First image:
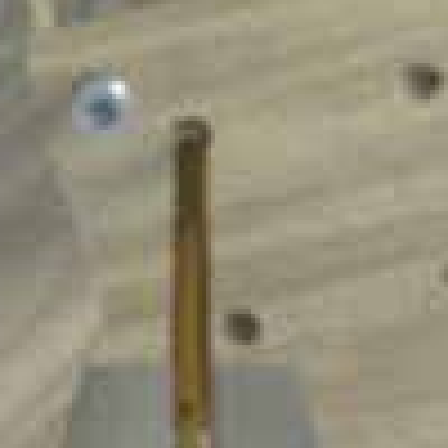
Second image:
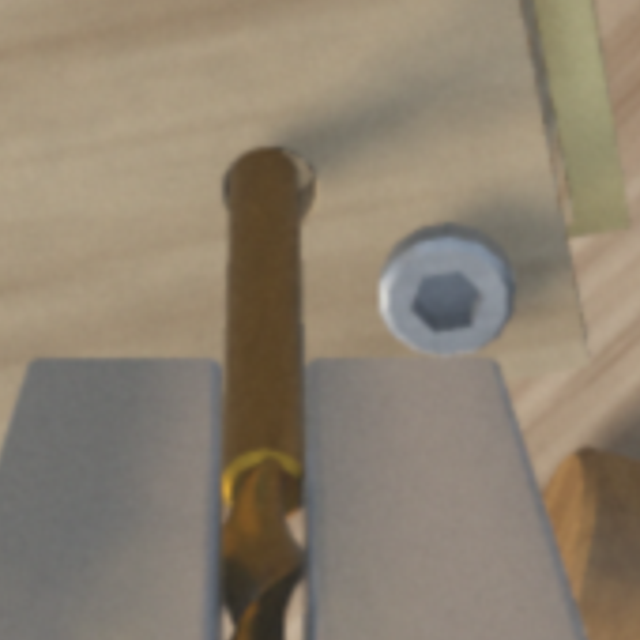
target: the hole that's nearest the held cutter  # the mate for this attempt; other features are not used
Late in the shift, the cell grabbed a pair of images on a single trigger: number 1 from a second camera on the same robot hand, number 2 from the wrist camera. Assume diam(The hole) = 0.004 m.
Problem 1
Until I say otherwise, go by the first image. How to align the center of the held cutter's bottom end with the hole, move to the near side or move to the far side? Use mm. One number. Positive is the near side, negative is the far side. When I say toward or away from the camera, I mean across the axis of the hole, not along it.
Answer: 0.9

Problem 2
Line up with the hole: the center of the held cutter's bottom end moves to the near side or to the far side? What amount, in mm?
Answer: 0.9 mm to the near side

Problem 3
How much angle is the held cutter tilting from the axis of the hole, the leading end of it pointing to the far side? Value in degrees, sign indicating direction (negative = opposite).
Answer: -1

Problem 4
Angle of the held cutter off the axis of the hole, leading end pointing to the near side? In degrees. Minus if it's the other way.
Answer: 1

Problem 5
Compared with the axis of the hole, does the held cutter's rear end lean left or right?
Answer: left

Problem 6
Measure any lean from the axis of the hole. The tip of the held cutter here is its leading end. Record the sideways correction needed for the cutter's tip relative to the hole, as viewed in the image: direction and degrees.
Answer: Left, 3°
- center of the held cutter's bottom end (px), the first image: (191, 147)
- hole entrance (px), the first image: (188, 137)
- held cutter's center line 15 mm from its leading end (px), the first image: (190, 292)
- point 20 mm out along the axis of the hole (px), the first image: (201, 335)
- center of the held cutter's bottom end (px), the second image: (264, 176)
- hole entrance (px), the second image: (271, 191)
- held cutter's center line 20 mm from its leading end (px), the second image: (264, 408)
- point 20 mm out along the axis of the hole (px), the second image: (241, 432)
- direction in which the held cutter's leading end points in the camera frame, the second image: [0.00, -0.48, 0.88]
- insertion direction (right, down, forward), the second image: [0.06, -0.50, 0.87]
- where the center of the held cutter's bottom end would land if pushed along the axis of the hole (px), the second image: (264, 174)
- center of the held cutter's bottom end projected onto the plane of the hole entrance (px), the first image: (191, 145)
